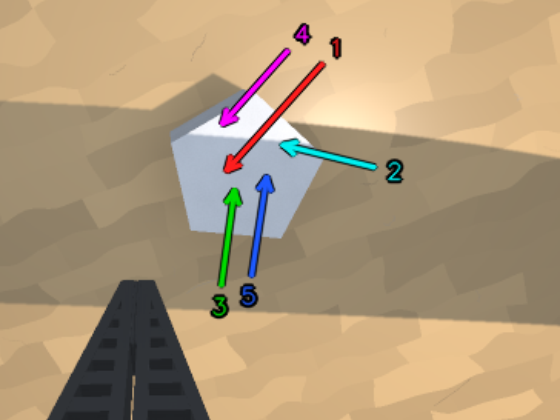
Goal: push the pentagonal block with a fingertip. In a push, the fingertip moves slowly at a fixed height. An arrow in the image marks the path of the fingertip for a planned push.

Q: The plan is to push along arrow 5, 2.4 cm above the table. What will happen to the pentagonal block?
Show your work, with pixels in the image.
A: The push goes from (251, 275) to (266, 177).
In the image, it goes mostly up.
The center of mass is at (238, 165). Projected to the push's height, it's at (241, 169).
The push's line passes right of the center of mass.
Pushing up, right of the center of mass, turns it counterclockwise.
Answer: It slides, and turns counterclockwise by about 25° (seen from above).
